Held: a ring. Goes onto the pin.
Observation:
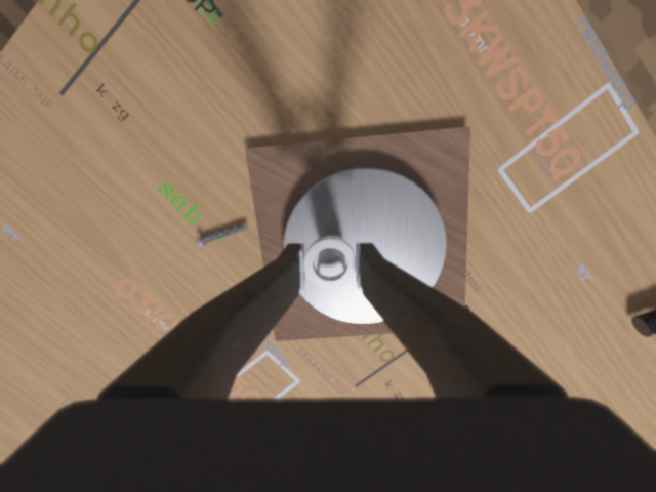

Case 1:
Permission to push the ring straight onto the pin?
Not yet. Move the ring 0.8 mm to the right and 8.3 mm further from the camera. Then push it straight on.
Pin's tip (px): [331, 269]
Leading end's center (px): [330, 260]
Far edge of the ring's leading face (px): [329, 283]
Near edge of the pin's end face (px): [331, 259]
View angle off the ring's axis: 18°
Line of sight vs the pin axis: 21°
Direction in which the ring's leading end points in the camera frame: [0.00, -0.26, 0.96]
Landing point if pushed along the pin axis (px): [330, 255]
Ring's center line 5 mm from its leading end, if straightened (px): [330, 263]
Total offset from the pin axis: 8.3 mm
